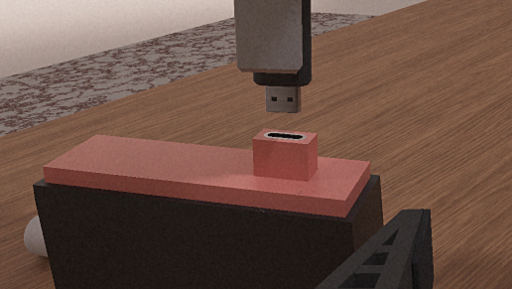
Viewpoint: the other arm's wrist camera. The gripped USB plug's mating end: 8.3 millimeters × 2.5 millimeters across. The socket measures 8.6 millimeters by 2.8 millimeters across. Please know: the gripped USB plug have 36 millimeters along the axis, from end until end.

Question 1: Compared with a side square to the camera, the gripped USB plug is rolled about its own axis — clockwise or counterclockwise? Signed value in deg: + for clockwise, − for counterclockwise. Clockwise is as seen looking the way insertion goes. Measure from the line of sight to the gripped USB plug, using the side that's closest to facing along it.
11
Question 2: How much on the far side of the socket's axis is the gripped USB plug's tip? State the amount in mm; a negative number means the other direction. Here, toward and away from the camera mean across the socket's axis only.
-1
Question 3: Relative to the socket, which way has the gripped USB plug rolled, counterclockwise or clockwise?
Counterclockwise
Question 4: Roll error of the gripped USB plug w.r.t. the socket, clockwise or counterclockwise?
Counterclockwise
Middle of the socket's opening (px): x=285, y=136
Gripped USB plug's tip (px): x=283, y=111
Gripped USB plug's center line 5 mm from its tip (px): x=282, y=90
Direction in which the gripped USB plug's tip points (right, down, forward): [0.00, 0.94, 0.35]
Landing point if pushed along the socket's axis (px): x=284, y=137
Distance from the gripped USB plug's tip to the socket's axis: 1 mm
